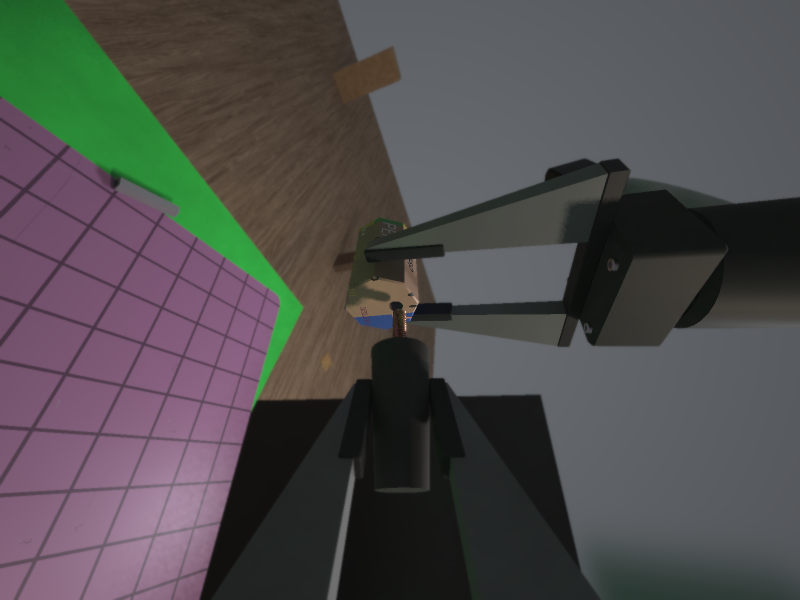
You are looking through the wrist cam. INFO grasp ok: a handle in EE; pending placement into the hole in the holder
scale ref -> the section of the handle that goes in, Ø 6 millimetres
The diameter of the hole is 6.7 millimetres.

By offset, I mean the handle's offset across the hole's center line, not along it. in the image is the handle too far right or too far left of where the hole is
too far right

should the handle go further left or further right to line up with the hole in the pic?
further left

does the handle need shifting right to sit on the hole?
no

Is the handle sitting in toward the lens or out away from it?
in

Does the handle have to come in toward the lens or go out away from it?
out

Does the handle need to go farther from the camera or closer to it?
Farther from the camera, by 3.1 mm.

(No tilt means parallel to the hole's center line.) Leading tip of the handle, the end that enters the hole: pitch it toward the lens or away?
Away

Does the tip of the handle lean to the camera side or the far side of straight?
It leans to the camera side, by 7°.
